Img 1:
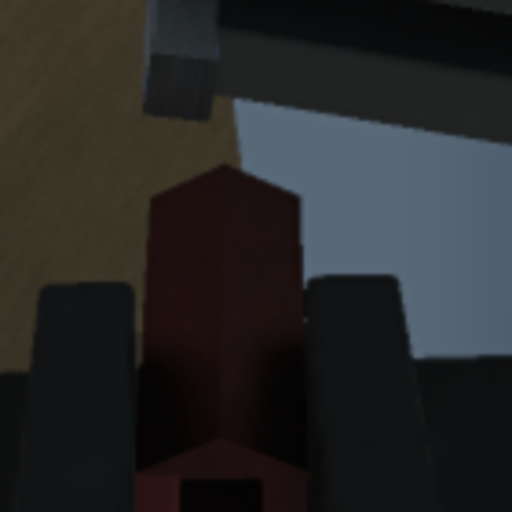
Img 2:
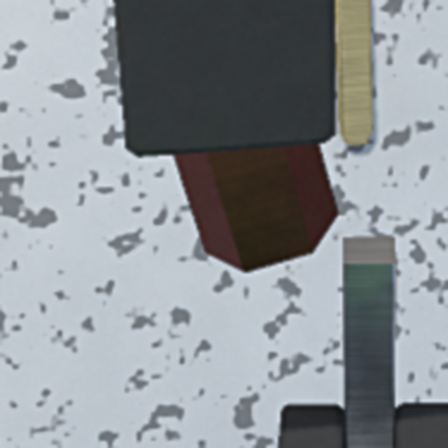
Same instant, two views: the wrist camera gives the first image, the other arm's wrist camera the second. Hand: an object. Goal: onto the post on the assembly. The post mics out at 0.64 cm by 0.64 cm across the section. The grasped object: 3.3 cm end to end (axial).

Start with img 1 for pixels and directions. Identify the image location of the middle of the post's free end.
(180, 88)

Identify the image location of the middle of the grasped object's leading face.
(226, 227)

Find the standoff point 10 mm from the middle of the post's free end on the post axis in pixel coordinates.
(180, 136)

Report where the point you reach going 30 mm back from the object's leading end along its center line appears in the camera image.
(222, 476)

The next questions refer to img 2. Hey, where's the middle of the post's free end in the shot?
(369, 249)

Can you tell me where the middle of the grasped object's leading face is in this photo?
(273, 235)

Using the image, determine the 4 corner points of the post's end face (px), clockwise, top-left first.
(342, 236), (395, 236), (396, 263), (342, 264)

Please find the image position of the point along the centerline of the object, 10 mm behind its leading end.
(249, 159)

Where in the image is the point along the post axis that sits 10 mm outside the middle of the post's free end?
(368, 175)

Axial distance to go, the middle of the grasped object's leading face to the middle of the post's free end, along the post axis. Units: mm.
5.3 mm

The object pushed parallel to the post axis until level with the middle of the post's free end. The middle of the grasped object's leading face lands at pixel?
(274, 276)

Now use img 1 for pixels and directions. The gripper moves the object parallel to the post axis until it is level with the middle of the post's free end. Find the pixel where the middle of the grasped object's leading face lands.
(225, 200)

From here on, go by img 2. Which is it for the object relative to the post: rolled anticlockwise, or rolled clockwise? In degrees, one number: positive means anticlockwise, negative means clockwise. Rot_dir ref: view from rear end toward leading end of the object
9

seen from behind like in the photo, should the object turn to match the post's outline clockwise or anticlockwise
clockwise

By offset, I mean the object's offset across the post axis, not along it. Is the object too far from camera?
No

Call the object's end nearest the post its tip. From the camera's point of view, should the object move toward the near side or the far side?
Toward the far side.

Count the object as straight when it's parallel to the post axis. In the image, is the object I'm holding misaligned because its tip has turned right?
Yes

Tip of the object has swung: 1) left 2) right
2
